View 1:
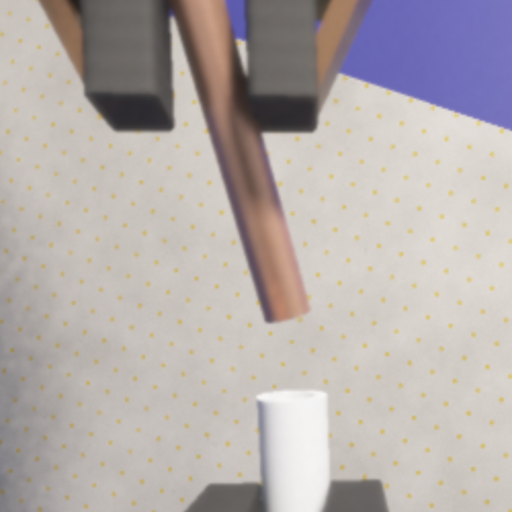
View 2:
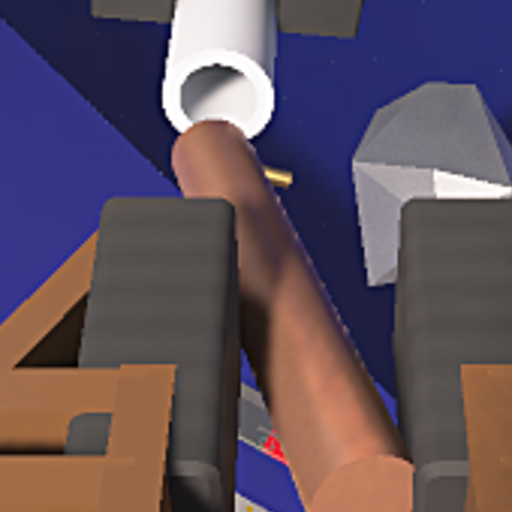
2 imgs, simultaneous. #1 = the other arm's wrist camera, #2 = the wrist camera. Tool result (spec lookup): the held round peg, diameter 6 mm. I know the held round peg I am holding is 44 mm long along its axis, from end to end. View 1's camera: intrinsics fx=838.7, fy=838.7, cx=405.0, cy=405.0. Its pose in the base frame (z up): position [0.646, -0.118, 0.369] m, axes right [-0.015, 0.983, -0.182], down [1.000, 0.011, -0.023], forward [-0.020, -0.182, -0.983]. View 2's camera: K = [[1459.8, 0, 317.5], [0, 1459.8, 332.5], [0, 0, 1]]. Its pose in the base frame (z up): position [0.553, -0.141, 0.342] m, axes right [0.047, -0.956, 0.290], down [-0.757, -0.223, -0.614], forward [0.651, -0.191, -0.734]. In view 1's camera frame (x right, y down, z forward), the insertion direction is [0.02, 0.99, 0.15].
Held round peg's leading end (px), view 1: (287, 315)
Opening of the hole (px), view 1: (291, 395)
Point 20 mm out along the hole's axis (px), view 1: (285, 236)
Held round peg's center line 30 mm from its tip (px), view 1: (215, 63)
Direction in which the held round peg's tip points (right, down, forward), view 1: [0.23, 0.92, 0.32]
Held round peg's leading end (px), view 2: (211, 156)
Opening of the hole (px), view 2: (218, 98)
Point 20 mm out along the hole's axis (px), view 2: (204, 246)
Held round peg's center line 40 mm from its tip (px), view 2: (350, 464)
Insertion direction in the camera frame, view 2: [-0.01, -0.64, 0.77]
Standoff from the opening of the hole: 10.3 mm
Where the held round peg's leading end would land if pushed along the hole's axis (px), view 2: (218, 86)
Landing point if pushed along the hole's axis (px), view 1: (291, 397)
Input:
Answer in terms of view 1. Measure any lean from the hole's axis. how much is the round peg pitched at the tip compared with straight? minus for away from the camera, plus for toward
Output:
-9°
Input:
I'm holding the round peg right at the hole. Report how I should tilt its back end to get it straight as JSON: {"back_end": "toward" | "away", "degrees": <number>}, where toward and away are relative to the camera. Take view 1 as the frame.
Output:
{"back_end": "away", "degrees": 9}
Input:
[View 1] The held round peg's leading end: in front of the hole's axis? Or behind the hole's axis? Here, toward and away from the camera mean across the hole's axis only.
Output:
In front
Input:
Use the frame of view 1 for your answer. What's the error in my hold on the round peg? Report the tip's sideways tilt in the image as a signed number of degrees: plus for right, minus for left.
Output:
14°
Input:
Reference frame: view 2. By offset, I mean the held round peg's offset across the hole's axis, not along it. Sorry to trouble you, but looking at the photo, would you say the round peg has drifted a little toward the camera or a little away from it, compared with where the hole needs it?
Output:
toward
